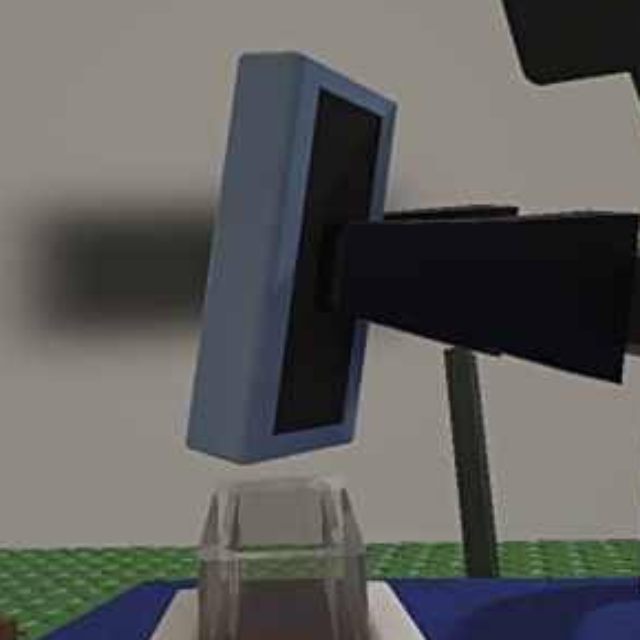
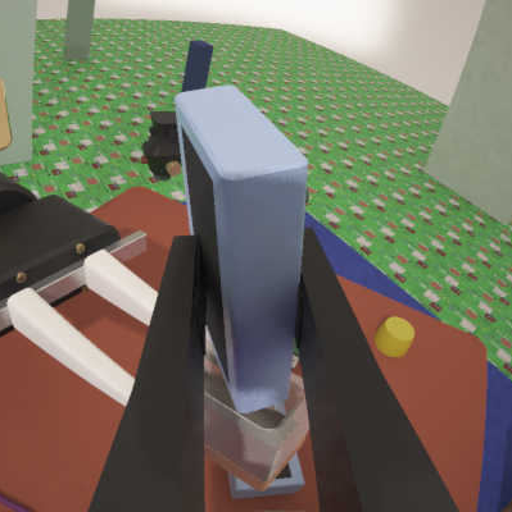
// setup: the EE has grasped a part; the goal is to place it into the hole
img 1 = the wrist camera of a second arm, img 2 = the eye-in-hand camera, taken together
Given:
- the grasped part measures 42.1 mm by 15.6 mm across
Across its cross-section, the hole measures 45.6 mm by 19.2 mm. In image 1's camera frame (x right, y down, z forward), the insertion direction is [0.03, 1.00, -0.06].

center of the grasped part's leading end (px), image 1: [275, 444]
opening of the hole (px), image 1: [280, 510]
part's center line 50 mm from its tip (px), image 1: [307, 206]
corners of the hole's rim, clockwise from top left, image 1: [237, 483], [320, 480], [336, 545], [226, 549]
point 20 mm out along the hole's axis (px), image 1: [276, 411]
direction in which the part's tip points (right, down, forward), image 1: [-0.13, 0.99, -0.04]
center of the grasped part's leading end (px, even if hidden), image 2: [241, 353]
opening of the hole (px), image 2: [230, 376]
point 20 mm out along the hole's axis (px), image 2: [235, 334]
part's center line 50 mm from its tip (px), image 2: [235, 227]
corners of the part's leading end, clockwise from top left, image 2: [202, 313], [242, 303], [287, 399], [240, 413]
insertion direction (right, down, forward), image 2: [-0.06, 0.88, 0.46]
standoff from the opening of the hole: 12.6 mm
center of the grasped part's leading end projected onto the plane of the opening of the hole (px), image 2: [237, 379]
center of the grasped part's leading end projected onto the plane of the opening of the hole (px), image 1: [277, 506]

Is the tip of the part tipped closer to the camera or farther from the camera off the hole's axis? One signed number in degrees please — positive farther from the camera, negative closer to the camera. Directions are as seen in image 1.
1

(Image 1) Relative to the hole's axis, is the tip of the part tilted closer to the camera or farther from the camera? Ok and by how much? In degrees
farther, 1°

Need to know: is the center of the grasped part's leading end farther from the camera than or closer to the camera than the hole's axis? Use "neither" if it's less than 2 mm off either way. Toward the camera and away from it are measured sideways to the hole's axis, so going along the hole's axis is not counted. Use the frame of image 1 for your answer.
farther

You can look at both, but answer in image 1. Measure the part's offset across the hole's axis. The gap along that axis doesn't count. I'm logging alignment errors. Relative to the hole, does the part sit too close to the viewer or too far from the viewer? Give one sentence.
It sits too far from the viewer.

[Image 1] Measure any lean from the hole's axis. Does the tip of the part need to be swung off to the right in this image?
Yes.

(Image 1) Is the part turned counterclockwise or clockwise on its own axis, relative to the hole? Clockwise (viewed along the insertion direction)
clockwise

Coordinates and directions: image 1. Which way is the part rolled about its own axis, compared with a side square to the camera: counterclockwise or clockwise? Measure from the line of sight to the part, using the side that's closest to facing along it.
clockwise

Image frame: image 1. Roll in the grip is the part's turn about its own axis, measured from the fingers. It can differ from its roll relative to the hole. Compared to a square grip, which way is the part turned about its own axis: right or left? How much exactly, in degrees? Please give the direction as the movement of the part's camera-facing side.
right, 16°
